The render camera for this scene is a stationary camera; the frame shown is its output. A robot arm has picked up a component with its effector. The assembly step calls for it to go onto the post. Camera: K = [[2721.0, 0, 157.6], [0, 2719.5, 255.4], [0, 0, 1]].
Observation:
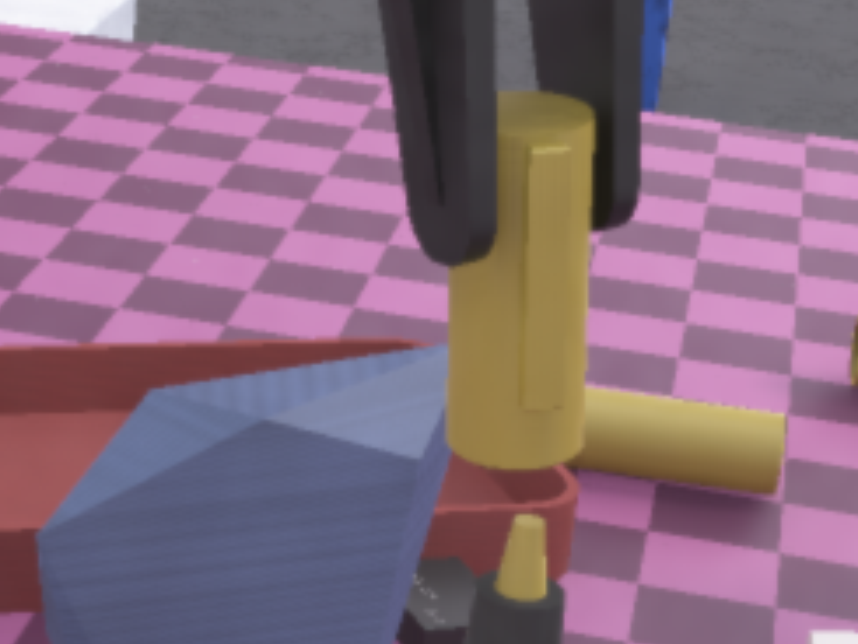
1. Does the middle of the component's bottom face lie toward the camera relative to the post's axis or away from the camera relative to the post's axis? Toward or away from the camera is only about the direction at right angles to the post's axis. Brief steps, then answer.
Leading end at (514, 441), post at (529, 521)
Gap along the axis ≈ 9.4 mm
Pushed straight on, it lands at (506, 505)
Its miss has a component of 11.7 px away from the camera
Scale that way ≈ 2.97 px/mm
Offset = 11.7 / 2.97 = 3.9 mm
So: Away
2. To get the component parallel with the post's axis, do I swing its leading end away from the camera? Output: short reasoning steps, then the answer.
If it were straight, the component would be seen about 68° from end-on
It's seen about 64° from end-on
Its back end leans 68 - 64 = 4° toward the camera, so its leading end points away from the camera
So: No
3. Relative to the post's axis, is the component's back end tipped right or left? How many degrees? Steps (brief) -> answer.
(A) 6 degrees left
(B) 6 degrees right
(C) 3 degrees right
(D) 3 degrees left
Leading end at (514, 441)
30 mm back along its center line: (519, 232)
If it were straight, that would be at (542, 229)
The difference has a component of 22.7 px left
At about 7.77 px/mm, that's 22.7 / 7.77 = 2.9 mm
Its back end leans asin(2.9 / 30) = 6° that way, so its leading end points right
So: A
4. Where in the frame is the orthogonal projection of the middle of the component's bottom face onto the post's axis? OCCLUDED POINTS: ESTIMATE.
(538, 456)
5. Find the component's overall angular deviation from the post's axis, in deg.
7
